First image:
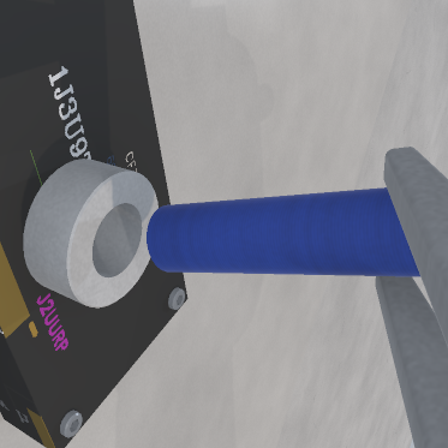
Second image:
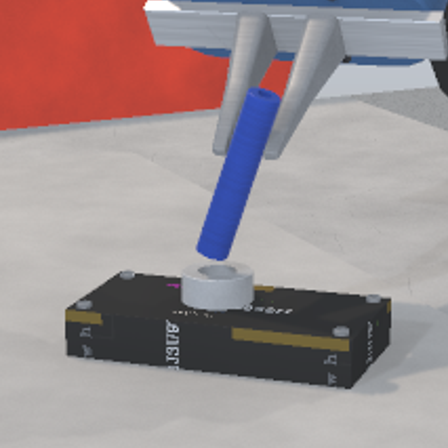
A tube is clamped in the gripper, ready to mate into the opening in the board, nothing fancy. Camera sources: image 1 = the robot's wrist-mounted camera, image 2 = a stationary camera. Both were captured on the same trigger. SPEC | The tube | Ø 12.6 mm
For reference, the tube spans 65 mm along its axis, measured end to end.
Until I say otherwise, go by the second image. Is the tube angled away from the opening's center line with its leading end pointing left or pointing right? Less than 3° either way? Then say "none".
left

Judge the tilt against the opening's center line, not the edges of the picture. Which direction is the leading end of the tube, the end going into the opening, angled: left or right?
left

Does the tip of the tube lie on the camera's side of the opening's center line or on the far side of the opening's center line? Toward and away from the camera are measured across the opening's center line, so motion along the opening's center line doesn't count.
camera's side

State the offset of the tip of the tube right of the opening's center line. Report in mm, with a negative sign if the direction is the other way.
-2.0

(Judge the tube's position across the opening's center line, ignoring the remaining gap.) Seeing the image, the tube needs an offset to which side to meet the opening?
The right

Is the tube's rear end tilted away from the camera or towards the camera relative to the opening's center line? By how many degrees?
towards, 10.1°

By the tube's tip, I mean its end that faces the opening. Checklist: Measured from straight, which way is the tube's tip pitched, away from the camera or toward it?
The tip is pitched 10.1° away from the camera.
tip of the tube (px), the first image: (169, 238)
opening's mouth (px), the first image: (118, 240)
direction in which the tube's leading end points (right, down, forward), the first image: [-0.73, 0.08, 0.67]
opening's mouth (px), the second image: (217, 270)
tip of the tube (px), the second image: (212, 252)
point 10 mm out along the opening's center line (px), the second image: (217, 244)
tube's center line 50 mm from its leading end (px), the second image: (252, 131)
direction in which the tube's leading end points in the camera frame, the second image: [-0.27, 0.83, 0.50]
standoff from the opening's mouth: 8.5 mm
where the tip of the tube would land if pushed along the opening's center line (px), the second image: (212, 273)
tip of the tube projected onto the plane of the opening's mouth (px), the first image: (134, 226)
